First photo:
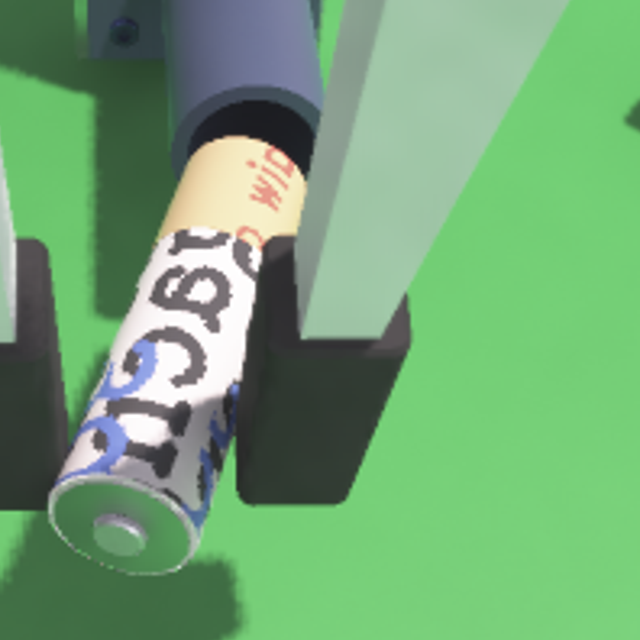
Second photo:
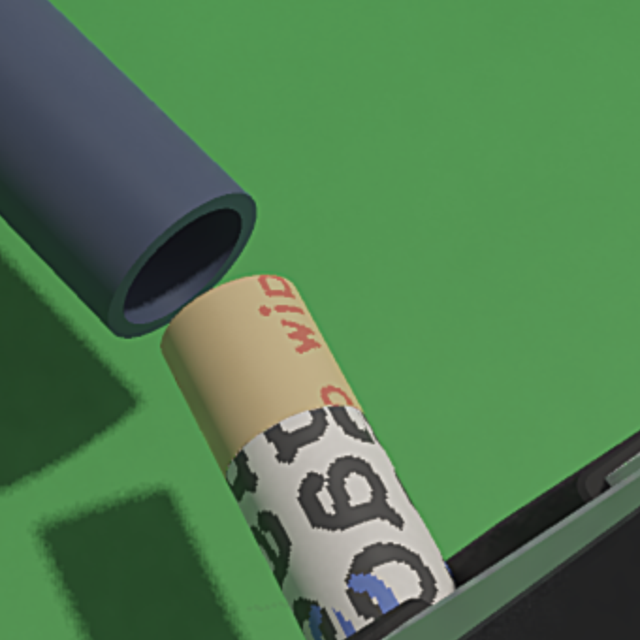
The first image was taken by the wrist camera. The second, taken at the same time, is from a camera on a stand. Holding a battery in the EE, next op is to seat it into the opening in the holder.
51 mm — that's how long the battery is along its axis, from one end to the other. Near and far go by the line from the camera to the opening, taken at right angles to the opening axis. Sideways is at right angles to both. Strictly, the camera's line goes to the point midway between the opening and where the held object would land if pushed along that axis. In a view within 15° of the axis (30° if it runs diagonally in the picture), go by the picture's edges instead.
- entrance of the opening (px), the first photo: (251,153)
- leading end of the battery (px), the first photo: (245,187)
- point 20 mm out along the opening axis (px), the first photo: (264,270)
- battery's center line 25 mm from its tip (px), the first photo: (190,340)
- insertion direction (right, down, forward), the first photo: [-0.03, -0.77, 0.64]
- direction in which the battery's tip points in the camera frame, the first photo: [0.26, -0.74, 0.62]
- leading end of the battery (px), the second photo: (227,318)
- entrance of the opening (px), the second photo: (183,266)
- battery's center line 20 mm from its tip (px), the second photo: (315,487)
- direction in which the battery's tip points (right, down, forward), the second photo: [-0.31, -0.77, 0.55]
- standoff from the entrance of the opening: 7.9 mm
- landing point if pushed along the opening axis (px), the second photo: (173,265)
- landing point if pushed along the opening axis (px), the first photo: (241,143)
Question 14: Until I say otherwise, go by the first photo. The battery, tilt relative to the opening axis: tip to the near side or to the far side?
far side
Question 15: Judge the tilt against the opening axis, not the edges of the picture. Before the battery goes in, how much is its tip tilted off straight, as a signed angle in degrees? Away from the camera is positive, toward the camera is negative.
+2.9°
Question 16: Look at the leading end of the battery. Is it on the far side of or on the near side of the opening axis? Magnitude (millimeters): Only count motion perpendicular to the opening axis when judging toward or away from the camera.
1.6 mm to the near side
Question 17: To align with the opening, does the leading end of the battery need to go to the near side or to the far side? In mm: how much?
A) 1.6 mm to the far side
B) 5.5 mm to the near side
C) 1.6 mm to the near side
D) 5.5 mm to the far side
A
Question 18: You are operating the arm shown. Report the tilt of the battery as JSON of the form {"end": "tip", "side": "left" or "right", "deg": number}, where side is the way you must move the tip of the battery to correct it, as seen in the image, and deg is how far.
{"end": "tip", "side": "left", "deg": 16.7}
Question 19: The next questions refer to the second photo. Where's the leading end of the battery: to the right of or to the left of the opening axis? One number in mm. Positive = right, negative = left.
-0.5
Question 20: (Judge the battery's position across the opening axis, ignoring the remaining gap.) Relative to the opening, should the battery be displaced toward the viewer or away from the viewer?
Away from the viewer
